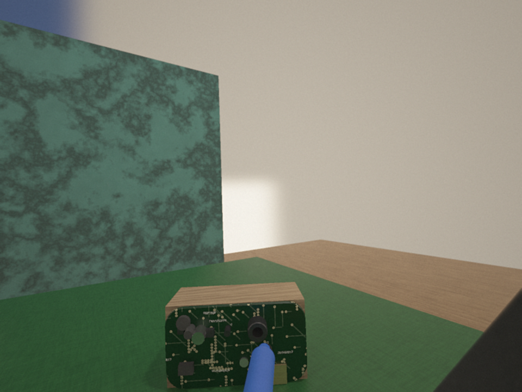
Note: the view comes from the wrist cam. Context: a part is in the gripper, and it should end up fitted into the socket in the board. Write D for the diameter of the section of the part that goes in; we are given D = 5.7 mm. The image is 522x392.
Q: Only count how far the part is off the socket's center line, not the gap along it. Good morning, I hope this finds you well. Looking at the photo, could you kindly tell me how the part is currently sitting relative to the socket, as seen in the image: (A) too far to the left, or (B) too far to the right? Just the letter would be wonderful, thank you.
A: B
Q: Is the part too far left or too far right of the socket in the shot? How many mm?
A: Right, 3.0 mm
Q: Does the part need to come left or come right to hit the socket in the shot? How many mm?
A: Left, 3.0 mm
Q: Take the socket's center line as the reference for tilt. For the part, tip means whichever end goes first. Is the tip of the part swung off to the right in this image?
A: Yes.
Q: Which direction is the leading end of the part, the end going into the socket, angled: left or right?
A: right
